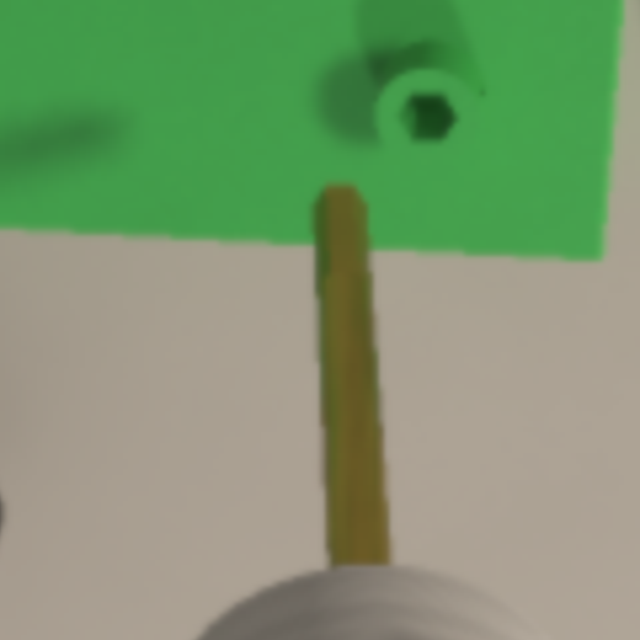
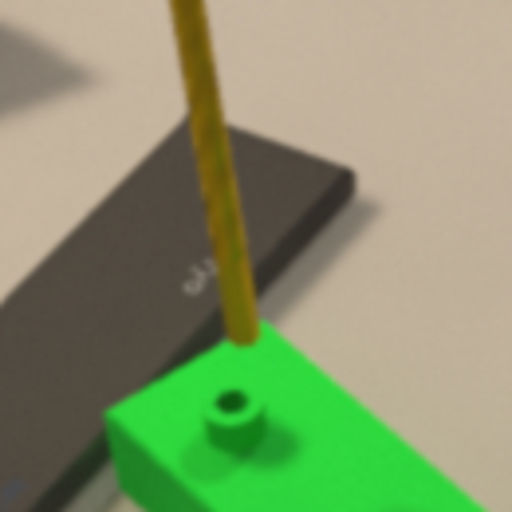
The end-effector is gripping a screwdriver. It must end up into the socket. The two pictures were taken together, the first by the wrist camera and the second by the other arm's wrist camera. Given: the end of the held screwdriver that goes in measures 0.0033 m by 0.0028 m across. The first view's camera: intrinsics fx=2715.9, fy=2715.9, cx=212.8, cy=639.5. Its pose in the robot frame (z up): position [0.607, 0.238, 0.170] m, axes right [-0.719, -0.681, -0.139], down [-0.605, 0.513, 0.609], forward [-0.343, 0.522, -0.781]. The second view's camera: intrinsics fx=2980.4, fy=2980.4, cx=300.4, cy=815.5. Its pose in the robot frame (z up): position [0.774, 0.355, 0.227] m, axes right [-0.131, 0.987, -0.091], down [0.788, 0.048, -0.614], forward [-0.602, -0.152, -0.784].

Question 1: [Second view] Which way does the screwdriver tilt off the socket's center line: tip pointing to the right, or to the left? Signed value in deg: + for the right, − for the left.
+1

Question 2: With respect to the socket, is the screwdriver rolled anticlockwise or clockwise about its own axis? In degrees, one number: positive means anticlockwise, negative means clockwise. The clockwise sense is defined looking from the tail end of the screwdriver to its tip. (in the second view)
0

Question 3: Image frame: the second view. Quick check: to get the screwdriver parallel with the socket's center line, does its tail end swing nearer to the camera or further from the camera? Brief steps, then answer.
If it were straight, the screwdriver would be seen about 48° from end-on
It's seen about 56° from end-on
Its tail end leans 56 - 48 = 8° further from the camera, so its tip points nearer to the camera
Answer: nearer

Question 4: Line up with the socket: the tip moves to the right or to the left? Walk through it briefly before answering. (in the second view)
Tip at (245, 339), socket at (232, 401)
Gap along the axis ≈ 11.5 mm
Pushed straight in, it lands at (257, 424)
Its miss has a component of 21.5 px to the right
Scale that way ≈ 9.87 px/mm
Offset = 21.5 / 9.87 = 2.2 mm
Answer: left

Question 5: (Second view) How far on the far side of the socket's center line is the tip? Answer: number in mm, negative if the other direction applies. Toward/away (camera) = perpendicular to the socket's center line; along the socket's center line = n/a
-3.7
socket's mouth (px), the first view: (427, 117)
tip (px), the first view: (339, 202)
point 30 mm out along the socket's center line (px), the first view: (384, 371)
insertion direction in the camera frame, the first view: [0.14, -0.61, 0.78]
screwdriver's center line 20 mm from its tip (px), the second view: (214, 163)
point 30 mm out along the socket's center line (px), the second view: (197, 170)
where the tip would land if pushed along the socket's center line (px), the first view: (358, 113)
